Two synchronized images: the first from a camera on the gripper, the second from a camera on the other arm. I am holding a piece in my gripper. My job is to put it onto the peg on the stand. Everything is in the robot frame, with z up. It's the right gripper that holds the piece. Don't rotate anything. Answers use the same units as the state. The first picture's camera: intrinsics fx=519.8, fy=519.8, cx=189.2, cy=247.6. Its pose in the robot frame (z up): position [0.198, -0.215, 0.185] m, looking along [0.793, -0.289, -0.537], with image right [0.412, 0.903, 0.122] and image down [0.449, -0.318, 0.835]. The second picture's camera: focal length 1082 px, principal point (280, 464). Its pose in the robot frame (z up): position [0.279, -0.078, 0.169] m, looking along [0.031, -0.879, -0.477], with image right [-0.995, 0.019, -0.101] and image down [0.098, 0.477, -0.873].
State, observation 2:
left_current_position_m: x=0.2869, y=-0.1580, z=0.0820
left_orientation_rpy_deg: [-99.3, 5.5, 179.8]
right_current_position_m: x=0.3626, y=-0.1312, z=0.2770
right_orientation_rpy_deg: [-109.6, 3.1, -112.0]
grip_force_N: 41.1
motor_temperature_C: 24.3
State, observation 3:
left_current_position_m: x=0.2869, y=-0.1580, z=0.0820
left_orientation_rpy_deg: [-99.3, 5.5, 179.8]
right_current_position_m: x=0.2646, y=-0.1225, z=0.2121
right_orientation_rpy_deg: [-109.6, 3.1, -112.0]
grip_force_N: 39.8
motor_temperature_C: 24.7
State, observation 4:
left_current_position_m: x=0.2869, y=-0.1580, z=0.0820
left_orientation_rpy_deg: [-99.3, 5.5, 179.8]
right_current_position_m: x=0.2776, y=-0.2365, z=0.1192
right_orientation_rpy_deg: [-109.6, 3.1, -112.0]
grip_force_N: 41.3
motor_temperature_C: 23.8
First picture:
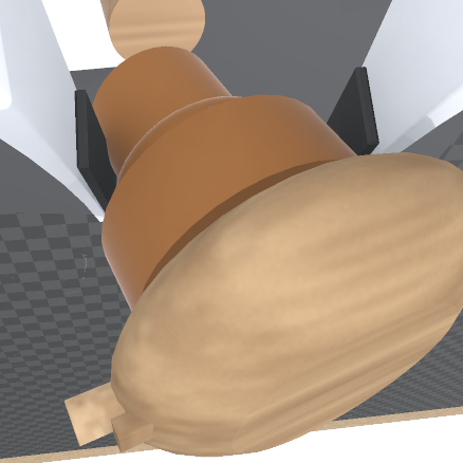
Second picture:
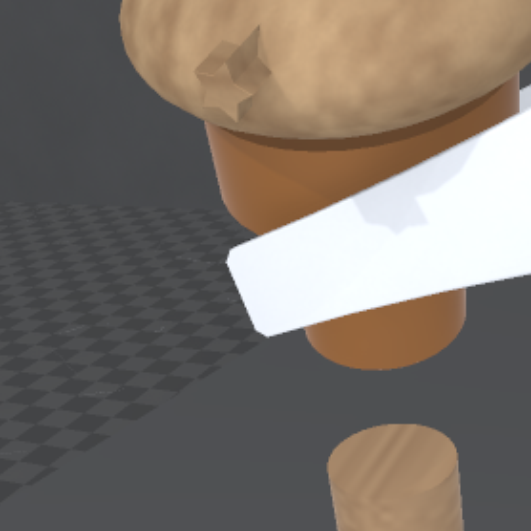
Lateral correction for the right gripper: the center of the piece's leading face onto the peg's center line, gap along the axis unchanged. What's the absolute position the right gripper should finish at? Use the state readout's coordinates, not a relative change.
x=0.2795, y=-0.2305, z=0.1184
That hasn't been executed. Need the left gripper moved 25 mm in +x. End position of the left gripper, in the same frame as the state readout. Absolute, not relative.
x=0.3119, y=-0.1580, z=0.0820
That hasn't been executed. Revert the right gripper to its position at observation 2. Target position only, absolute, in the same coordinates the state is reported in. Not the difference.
x=0.3626, y=-0.1312, z=0.2770
